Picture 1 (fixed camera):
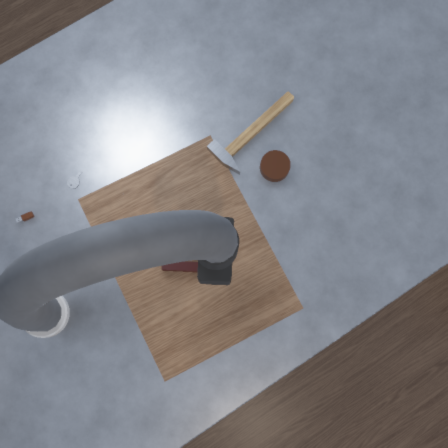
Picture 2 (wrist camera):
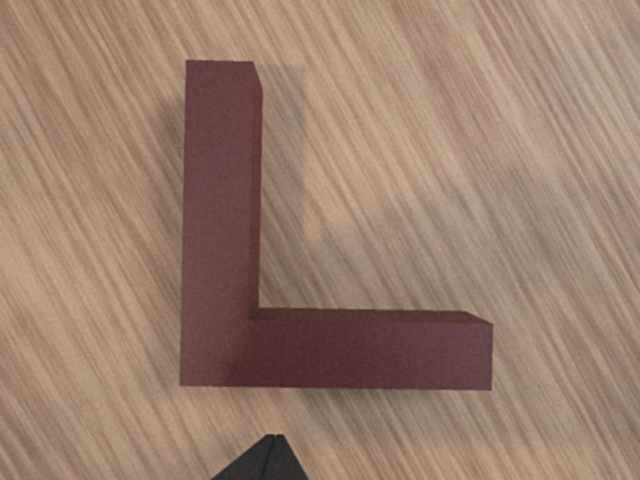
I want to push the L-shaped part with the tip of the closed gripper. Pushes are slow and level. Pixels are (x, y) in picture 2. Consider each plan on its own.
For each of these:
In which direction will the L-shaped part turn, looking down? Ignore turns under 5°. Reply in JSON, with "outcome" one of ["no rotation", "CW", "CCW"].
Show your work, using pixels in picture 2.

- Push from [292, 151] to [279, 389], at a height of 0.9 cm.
Center of mass: [285, 277]
The line of the push goes through the center of mass.
That leaves almost no lever to turn it.
Answer: {"outcome": "no rotation"}

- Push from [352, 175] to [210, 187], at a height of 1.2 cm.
Center of mass: [285, 277]
Looking along the push, its line passes 2.8 cm right of the center of mass.
Pushing on the right turns it counterclockwise.
Answer: {"outcome": "CCW"}

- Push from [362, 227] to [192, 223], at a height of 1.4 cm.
Center of mass: [285, 277]
Looking along the push, its line passes 1.5 cm right of the center of mass.
Pushing on the right turns it counterclockwise.
Answer: {"outcome": "CCW"}

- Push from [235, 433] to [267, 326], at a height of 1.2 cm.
Center of mass: [285, 277]
Looking along the push, its line passes 0.1 cm left of the center of mass.
That leaves almost no lever to turn it.
Answer: {"outcome": "no rotation"}

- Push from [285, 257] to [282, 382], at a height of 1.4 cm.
Center of mass: [285, 277]
The line of the push goes through the center of mass.
That leaves almost no lever to turn it.
Answer: {"outcome": "no rotation"}
